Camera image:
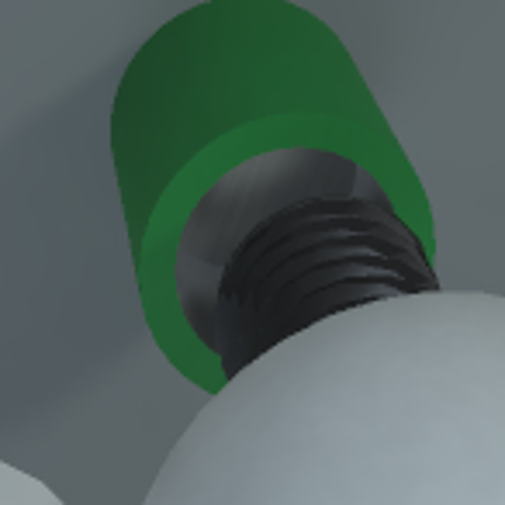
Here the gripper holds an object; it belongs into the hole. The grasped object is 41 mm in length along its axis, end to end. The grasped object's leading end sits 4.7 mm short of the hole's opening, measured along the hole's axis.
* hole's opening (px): [289, 260]
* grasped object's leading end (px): [322, 295]
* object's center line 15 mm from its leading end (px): [381, 471]
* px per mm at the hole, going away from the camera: 16.9
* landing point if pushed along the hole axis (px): [306, 254]
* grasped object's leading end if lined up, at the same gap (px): [304, 301]
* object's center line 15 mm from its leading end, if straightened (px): [384, 455]
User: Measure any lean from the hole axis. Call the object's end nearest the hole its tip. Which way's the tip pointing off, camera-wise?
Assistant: Toward the camera.
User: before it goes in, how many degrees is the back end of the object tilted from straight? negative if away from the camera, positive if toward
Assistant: -2.5°
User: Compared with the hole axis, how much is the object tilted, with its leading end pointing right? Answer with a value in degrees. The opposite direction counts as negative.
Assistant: 1.3
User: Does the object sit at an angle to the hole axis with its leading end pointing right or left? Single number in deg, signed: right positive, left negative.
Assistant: 1.3
